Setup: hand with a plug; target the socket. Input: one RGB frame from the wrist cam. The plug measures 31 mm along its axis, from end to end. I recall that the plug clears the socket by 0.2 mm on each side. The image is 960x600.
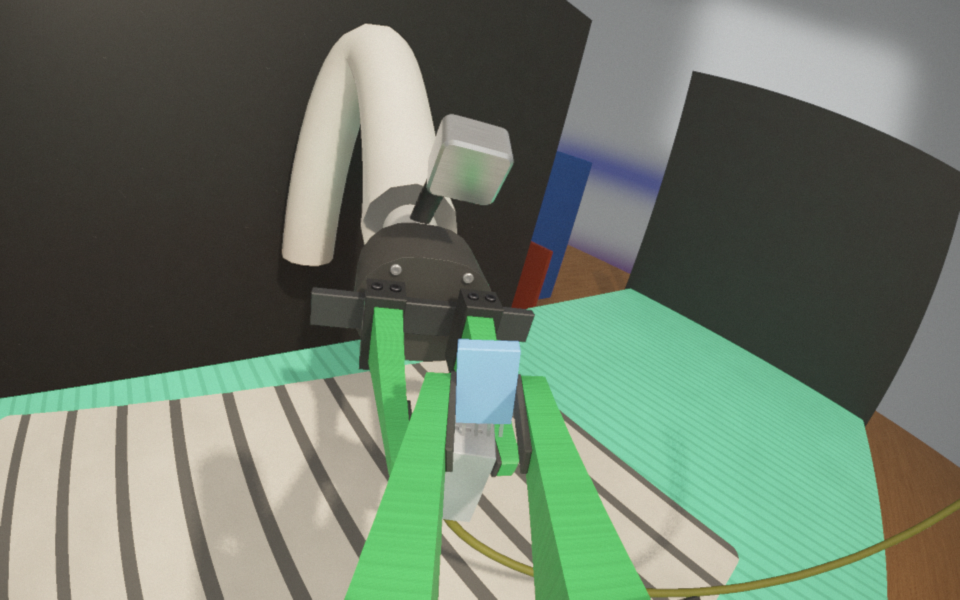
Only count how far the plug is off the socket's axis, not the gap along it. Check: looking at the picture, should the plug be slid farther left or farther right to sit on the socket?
Farther left
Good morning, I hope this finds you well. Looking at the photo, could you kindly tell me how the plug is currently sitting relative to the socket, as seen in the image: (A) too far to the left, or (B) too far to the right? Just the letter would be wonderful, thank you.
B
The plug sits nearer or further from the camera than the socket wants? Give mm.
Nearer, 1.6 mm.
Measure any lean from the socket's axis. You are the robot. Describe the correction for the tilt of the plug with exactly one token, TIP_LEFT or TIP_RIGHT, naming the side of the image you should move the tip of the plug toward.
TIP_LEFT
